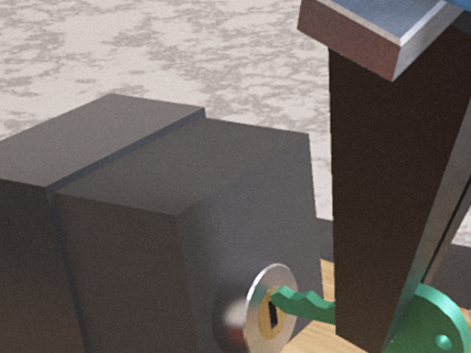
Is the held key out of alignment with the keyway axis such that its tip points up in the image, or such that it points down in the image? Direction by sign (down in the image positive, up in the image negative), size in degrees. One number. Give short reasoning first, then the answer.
Tip at [273, 295]
30 mm back along its center line: [386, 322]
If it were straight, that would be at [389, 320]
The difference has a component of 3.0 px down in the image
At about 4.47 px/mm, that's 3.0 / 4.47 = 0.7 mm
Its back end leans asin(0.7 / 30) = 1° that way, so its tip points up in the image
Answer: -1

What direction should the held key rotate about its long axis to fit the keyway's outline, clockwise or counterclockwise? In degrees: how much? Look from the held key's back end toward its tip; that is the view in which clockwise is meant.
11 degrees clockwise

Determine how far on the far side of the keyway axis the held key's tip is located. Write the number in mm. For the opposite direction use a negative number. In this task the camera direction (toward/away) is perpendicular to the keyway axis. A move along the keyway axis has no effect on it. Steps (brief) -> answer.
Tip at [273, 295], keyway at [273, 313]
Gap along the axis ≈ 1.2 mm
Pushed straight in, it lands at [269, 294]
Its miss has a component of 7.3 px closer to the camera
Scale that way ≈ 2.22 px/mm
Offset = 7.3 / 2.22 = 3.3 mm
Answer: -3.3
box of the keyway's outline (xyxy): [267, 296, 278, 329]
